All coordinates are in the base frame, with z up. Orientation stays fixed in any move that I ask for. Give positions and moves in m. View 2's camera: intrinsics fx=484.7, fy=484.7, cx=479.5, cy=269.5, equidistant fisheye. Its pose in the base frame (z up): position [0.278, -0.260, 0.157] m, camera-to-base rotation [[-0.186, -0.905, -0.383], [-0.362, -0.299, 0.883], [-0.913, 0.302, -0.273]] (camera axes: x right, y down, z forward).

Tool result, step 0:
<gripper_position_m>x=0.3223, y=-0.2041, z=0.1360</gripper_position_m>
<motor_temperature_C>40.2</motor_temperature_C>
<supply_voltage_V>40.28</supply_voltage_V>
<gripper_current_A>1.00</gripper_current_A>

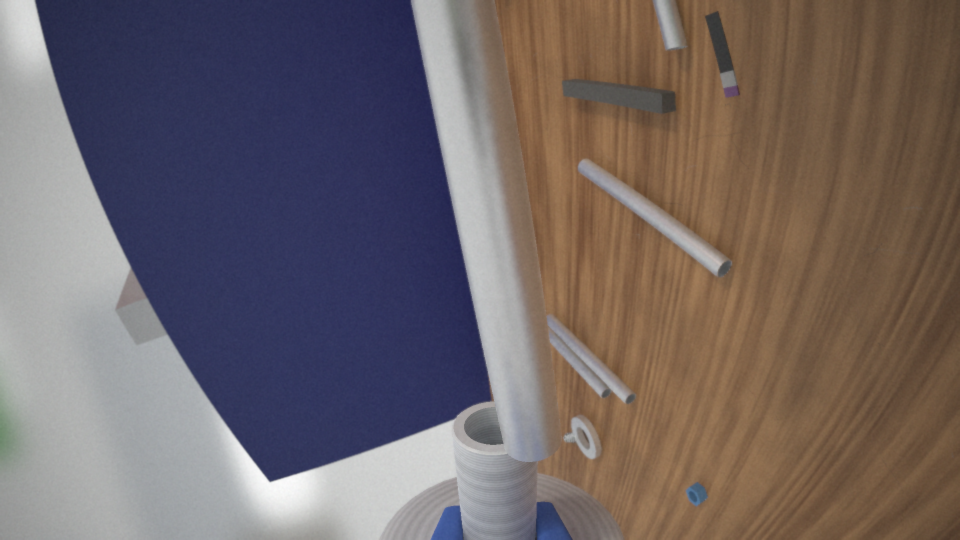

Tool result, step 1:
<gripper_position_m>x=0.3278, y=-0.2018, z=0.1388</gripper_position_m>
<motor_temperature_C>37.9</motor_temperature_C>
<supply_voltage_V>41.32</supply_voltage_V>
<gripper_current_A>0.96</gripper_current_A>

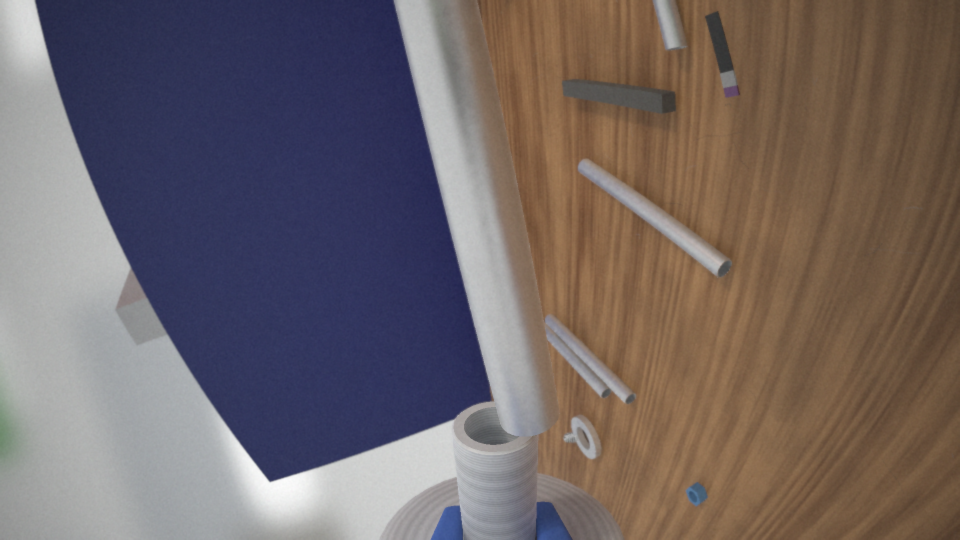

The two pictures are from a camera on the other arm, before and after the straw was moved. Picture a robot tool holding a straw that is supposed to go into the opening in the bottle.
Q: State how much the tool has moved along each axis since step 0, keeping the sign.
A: x=0.0055, y=0.0023, z=0.0028

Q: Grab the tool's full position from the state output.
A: x=0.3278, y=-0.2018, z=0.1388

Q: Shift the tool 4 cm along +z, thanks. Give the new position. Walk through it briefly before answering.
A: Now at x=0.3278, y=-0.2018, z=0.1388
Move by x=0.0000, y=0.0000, z=0.0400
x: 0.3278 + 0.0000 = 0.3278
y: -0.2018 + 0.0000 = -0.2018
z: 0.1388 + 0.0400 = 0.1788
=> x=0.3278, y=-0.2018, z=0.1788
